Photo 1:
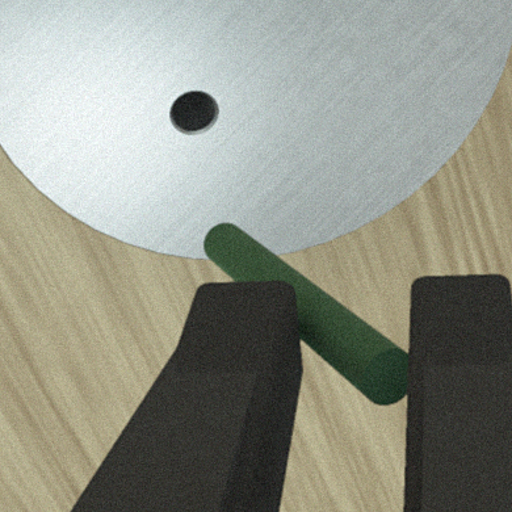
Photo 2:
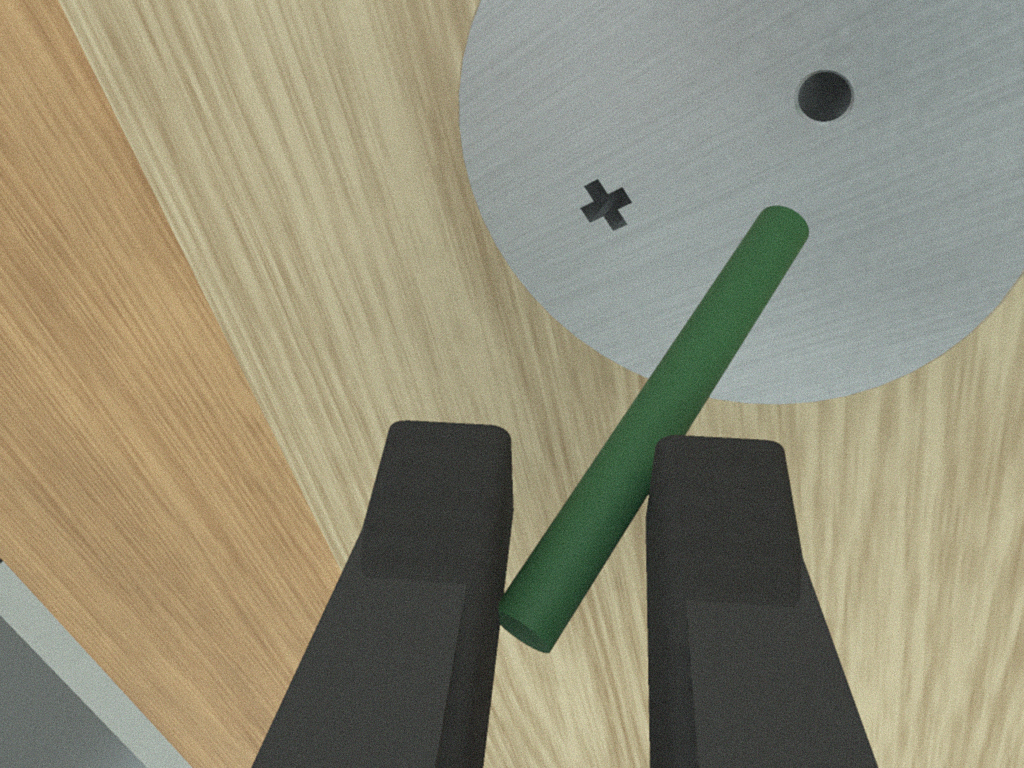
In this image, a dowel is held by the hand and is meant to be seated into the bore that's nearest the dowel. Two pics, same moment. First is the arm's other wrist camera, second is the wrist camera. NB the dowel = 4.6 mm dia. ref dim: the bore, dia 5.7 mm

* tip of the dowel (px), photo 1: (224,243)
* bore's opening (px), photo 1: (194,113)
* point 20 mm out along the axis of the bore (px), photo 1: (224,181)
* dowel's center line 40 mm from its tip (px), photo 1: (381,370)
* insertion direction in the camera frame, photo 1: [-0.36, -0.41, 0.84]
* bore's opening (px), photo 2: (823,98)
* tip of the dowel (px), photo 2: (783,226)
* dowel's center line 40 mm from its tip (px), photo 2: (533,612)
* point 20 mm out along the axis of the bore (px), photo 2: (782,179)
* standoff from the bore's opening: 30.9 mm
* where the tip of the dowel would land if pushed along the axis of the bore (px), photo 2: (848,89)
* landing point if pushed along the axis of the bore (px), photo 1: (178,126)
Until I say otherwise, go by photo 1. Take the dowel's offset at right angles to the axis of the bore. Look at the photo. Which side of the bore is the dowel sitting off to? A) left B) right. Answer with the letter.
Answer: A
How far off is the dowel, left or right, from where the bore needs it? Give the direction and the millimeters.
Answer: 2.6 mm left
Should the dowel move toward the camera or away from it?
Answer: toward
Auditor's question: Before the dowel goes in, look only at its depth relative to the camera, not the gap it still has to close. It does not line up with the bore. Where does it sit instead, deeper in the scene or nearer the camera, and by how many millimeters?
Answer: Deeper in the scene, 0.9 mm
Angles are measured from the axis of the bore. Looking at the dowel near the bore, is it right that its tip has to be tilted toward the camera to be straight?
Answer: Yes
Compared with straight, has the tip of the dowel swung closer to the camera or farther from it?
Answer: farther
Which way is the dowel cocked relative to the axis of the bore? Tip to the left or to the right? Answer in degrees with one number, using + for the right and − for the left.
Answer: -11
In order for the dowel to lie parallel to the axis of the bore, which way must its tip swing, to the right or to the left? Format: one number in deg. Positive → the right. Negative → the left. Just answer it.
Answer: +11
